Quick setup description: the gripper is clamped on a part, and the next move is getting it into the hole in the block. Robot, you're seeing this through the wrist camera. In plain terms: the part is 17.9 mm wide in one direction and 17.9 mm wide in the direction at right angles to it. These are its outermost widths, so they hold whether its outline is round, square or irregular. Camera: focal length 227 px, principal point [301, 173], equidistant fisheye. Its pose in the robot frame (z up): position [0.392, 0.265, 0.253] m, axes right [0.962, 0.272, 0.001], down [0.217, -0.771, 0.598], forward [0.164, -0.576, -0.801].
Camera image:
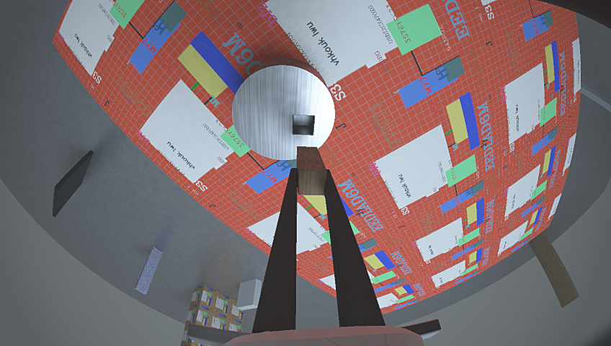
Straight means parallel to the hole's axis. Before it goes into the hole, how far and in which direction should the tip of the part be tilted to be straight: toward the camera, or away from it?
15.6° toward the camera
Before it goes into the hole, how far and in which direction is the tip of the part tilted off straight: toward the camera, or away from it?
15.6° away from the camera
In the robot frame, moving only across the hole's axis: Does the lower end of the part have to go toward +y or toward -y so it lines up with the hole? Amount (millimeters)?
+y, 16.0 mm
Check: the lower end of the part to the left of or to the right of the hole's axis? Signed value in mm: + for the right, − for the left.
1.9
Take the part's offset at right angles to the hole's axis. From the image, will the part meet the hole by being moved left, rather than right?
Yes
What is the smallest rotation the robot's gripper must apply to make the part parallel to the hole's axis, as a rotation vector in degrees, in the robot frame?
[16, 2, 0]
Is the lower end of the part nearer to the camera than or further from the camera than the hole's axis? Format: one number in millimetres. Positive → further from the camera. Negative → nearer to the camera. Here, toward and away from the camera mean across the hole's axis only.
17.5
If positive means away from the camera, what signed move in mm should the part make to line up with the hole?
-17.5 mm
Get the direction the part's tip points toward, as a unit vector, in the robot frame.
[0.04, -0.27, -0.96]
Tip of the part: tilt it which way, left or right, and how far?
2.6° to the right
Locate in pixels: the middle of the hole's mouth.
[303, 125]
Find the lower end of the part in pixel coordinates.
[306, 155]
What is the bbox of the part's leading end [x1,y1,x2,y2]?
[297, 146, 316, 164]
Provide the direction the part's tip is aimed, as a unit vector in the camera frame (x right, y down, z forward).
[-0.04, -0.36, 0.93]
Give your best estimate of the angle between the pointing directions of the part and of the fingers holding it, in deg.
12.6 degrees
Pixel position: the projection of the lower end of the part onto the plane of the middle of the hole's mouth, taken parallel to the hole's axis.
[305, 140]
